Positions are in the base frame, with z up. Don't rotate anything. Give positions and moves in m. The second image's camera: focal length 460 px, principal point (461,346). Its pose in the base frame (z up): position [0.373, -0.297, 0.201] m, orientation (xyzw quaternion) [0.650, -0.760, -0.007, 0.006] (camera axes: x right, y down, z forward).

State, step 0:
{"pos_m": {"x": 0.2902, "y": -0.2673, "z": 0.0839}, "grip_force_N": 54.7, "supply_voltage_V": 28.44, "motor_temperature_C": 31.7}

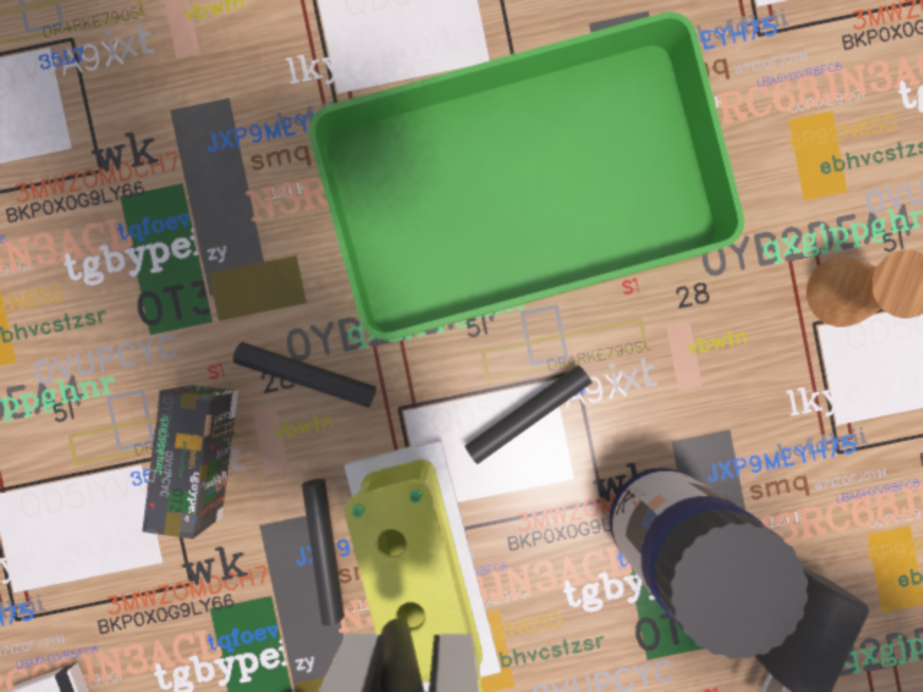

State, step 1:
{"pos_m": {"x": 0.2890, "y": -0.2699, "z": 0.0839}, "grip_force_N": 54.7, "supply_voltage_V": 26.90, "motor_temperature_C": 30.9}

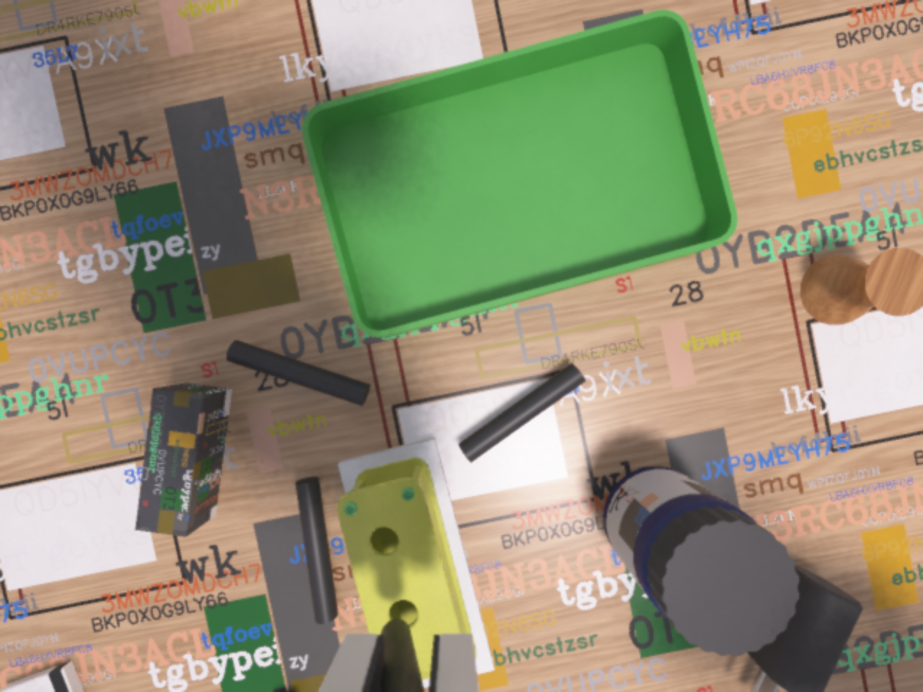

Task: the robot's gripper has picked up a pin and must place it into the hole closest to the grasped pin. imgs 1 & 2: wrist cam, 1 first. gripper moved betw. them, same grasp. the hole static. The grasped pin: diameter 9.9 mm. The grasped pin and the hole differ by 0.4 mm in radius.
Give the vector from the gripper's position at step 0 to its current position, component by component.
{"x": -0.0012, "y": -0.0026, "z": 0.0000}
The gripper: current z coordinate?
0.0839 m
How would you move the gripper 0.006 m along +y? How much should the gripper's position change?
{"x": 0.0000, "y": 0.0060, "z": 0.0000}
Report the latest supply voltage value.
26.90 V
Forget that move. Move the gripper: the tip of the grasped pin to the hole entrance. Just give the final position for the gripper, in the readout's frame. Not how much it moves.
{"x": 0.2842, "y": -0.2691, "z": 0.0649}
